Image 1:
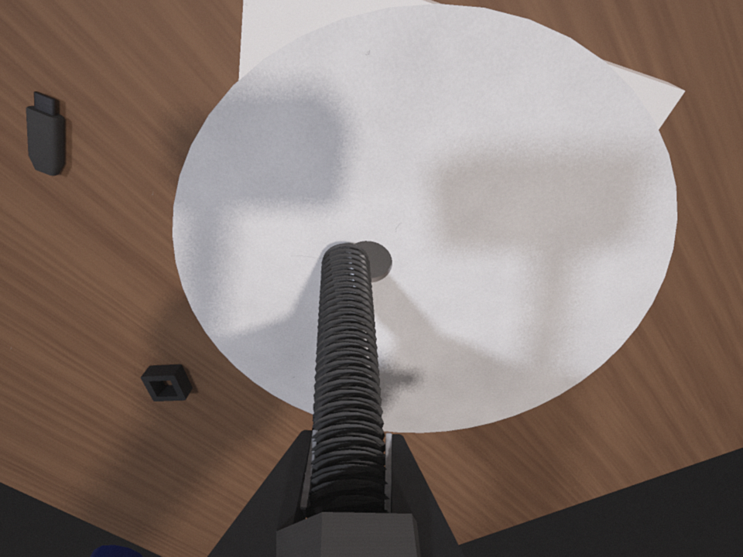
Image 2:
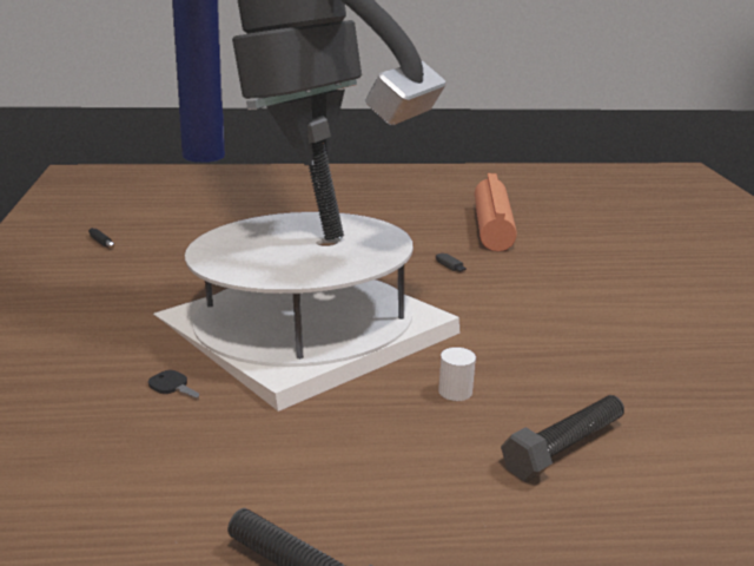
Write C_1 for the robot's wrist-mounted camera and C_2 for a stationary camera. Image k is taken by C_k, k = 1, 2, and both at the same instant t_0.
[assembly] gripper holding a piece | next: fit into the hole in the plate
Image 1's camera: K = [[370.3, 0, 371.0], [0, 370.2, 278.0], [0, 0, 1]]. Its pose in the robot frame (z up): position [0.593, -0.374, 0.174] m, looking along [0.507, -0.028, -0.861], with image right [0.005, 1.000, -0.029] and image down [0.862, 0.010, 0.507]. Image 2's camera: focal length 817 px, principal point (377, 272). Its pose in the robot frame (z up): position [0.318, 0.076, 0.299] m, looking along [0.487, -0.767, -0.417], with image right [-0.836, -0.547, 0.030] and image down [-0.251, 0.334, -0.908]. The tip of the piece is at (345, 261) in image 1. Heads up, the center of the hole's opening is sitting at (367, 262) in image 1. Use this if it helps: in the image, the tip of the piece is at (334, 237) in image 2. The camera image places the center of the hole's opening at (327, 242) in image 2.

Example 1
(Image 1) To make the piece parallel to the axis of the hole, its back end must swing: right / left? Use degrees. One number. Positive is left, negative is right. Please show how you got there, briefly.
Tip at (345, 261)
50 mm back along its center line: (347, 398)
If it were straight, that would be at (321, 381)
The difference has a component of 28.5 px right
At about 4.46 px/mm, that's 28.5 / 4.46 = 6.4 mm
Its back end leans asin(6.4 / 50) = 7° that way, so its tip points left
So: 7
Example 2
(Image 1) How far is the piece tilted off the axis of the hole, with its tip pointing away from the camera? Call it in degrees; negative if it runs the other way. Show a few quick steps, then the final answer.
If it were straight, the piece would be seen about 33° from end-on
It's seen about 39° from end-on
Its back end leans 39 - 33 = 6° farther from the camera, so its tip points closer to the camera
So: -6
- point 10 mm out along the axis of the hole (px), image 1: (365, 279)
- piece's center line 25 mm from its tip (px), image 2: (327, 206)
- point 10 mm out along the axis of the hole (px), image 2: (326, 229)
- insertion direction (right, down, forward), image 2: [0.02, 0.93, 0.37]
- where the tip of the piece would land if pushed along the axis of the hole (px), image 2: (334, 240)
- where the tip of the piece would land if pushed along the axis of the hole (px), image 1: (346, 257)
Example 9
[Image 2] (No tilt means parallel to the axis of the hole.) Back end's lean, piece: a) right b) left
b
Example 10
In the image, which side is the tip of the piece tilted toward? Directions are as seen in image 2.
Right
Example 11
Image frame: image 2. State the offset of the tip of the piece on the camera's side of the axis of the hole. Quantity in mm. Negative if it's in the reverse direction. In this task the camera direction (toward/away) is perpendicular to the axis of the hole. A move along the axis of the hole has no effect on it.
-4.5
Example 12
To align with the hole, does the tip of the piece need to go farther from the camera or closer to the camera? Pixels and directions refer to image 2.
closer
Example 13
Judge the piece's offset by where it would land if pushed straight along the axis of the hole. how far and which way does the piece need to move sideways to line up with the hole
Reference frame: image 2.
5.8 mm left
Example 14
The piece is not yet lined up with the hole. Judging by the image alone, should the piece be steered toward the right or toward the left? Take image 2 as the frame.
Toward the left
